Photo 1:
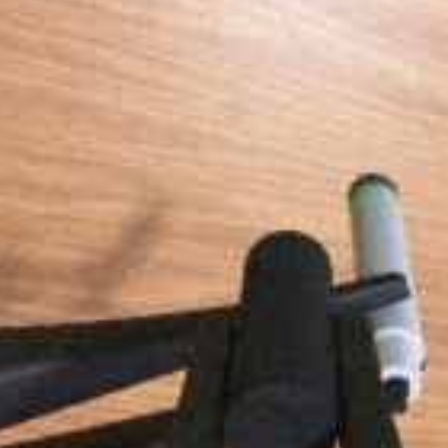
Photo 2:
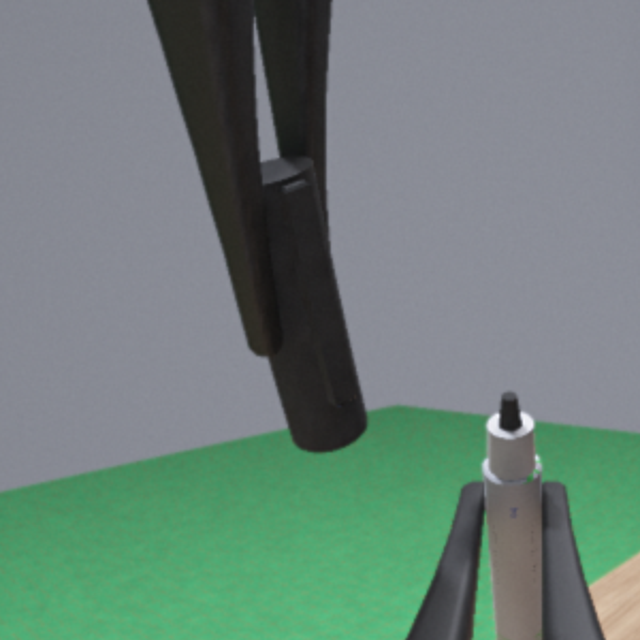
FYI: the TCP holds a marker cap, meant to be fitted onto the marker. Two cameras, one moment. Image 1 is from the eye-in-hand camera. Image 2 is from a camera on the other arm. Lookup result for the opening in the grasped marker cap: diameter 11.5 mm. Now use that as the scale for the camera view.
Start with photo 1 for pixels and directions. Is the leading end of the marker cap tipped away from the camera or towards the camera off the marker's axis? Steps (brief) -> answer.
If it were straight, the marker cap would be seen about 29° from end-on
It's seen about 25° from end-on
Its tail end leans 29 - 25 = 4° towards the camera, so its leading end points away from the camera
Answer: Away

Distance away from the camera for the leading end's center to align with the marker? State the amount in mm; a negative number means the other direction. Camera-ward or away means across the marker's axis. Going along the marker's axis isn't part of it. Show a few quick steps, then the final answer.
Photo 1: leading end at (287, 270), marker at (399, 408)
Photo 2: leading end at (330, 429), marker at (509, 395)
Let g be the gap along the axis, d the offset away from photo 1's camera, and s the offset to the right in photo 1
s ≈ -17.7 mm
In photo 1 it looks -24.8 mm out along the axis: 0.58 g + 0.81 d + 0.06 s = -24.8
In photo 2 it looks -4.9 mm out along the axis: 0.82 g - 0.12 d + 0.55 s = -4.9
Solving: g = 1.5 mm, d = -30.3 mm
Answer: +30.3

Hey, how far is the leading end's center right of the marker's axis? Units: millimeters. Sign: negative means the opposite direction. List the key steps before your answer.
Leading end at (287, 270), marker at (399, 408)
Gap along the axis ≈ 1.3 mm
Pushed straight on, it lands at (287, 266)
Its miss has a component of 102.6 px left
Scale that way ≈ 5.8 px/mm
Offset = 102.6 / 5.8 = 17.7 mm
Answer: -17.7

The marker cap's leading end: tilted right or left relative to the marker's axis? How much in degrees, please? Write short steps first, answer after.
Leading end at (287, 270)
30 mm back along its center line: (284, 358)
If it were straight, that would be at (285, 370)
The difference has a component of 0.1 px left
At about 6.99 px/mm, that's 0.1 / 6.99 = 0.0 mm
Its tail end leans asin(0.0 / 30) = 0° that way
Answer: 0°
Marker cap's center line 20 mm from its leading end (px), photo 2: (305, 335)
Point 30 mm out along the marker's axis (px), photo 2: (504, 253)
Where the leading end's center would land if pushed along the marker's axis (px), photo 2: (331, 435)
